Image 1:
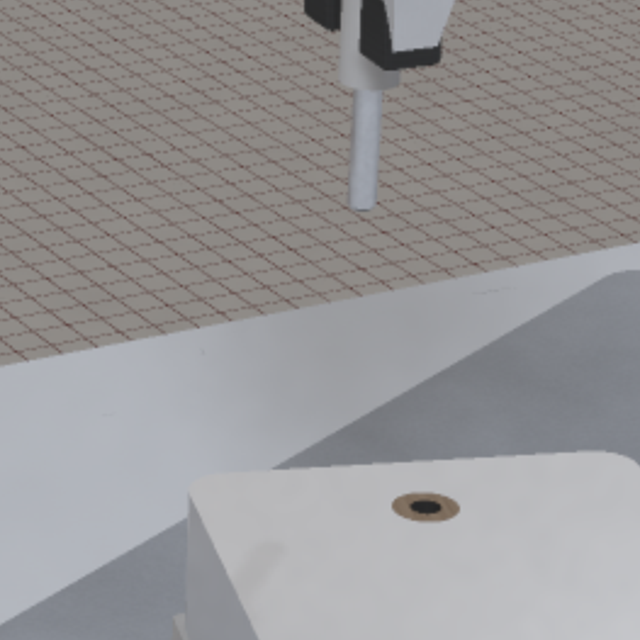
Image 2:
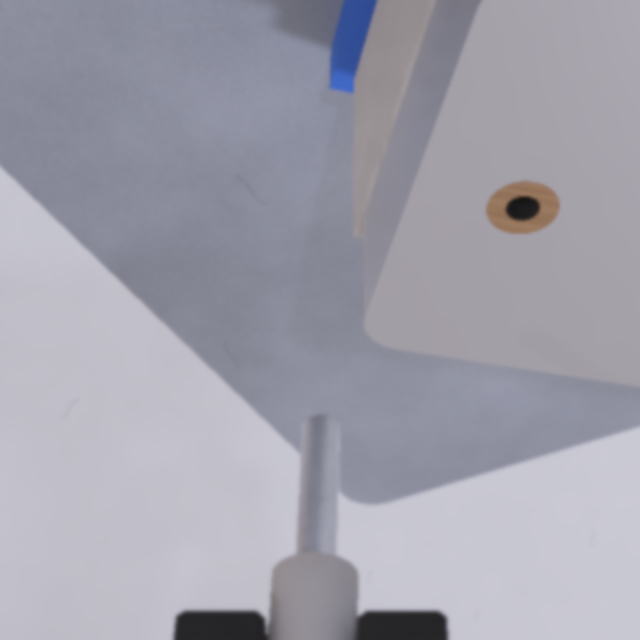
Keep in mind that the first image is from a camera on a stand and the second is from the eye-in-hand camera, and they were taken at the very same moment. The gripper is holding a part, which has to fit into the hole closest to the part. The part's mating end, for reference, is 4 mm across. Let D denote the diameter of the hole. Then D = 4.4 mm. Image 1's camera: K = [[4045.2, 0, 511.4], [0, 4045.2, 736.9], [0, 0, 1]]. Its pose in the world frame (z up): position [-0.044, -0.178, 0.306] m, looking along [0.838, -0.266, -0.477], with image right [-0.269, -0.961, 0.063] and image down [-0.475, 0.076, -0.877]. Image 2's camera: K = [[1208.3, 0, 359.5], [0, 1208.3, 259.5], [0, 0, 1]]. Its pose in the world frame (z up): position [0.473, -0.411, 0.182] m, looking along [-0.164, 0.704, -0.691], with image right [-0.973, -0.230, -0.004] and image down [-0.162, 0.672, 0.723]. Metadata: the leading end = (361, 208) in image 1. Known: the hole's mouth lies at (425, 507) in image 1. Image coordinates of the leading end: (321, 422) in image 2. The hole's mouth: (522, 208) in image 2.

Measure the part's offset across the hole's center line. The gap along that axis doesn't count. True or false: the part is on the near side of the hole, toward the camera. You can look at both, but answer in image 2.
True
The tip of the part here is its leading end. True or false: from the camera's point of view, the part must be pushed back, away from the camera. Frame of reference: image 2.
True
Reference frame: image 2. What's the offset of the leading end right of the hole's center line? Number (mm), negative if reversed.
-24
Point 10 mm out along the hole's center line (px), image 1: (429, 439)
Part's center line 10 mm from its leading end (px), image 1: (365, 137)
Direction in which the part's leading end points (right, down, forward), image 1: [-0.07, 0.88, 0.47]
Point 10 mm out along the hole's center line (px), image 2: (530, 266)
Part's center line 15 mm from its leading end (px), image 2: (316, 547)
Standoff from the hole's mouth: 34 mm
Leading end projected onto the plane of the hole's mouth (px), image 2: (328, 201)
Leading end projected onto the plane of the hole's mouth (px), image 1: (350, 435)
